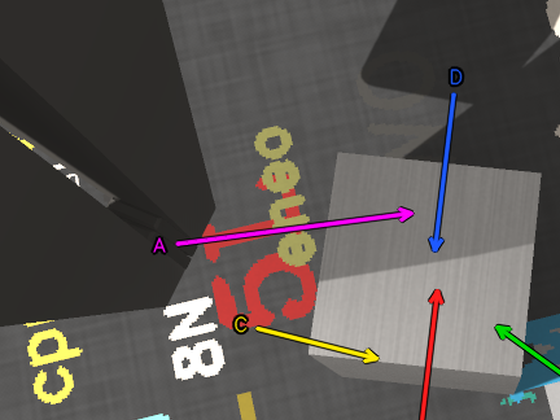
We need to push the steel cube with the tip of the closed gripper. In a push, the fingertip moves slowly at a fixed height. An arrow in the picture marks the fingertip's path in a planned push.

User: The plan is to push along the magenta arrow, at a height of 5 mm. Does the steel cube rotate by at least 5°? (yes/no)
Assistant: yes
